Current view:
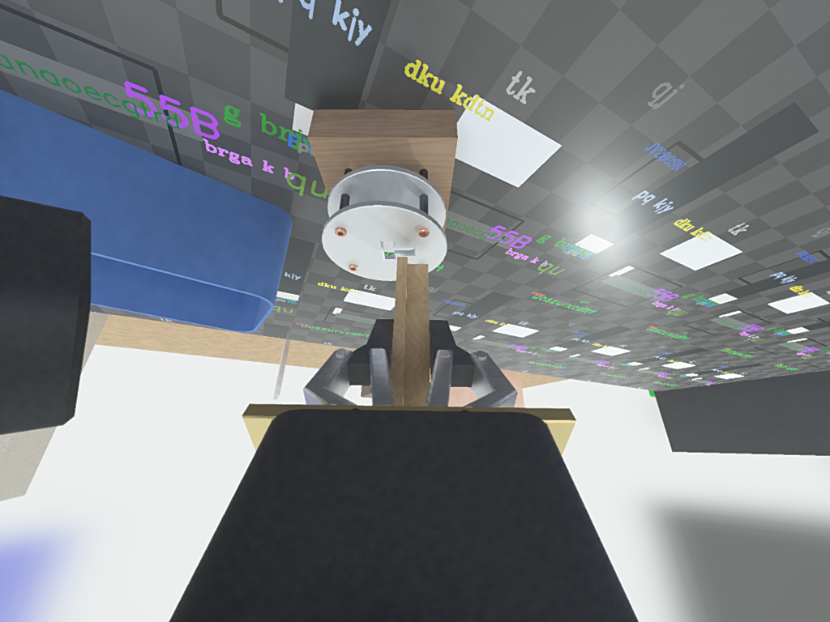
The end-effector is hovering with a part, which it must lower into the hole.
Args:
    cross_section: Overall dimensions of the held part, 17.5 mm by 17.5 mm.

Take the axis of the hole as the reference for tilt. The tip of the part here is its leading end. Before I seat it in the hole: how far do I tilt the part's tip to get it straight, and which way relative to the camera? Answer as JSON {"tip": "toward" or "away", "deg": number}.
{"tip": "toward", "deg": 7}
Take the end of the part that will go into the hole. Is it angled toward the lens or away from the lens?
Away from the lens
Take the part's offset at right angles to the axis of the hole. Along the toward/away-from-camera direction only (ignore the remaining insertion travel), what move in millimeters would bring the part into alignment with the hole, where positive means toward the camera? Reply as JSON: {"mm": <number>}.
{"mm": 2.7}
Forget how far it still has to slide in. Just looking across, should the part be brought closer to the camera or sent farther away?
closer
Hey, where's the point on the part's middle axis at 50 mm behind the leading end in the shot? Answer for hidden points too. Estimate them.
[411, 345]
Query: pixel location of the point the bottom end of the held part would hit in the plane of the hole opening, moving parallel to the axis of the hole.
[413, 254]
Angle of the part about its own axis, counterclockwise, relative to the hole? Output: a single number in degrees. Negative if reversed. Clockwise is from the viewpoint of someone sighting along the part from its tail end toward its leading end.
-1
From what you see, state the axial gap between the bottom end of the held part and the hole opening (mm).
8.5 mm
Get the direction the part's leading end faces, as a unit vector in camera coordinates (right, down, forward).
[0.01, -0.85, 0.52]
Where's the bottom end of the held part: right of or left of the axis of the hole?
right
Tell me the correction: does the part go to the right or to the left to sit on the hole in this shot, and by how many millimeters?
To the left, 8.5 millimeters
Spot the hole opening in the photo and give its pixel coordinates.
[398, 251]
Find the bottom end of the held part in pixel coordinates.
[412, 267]
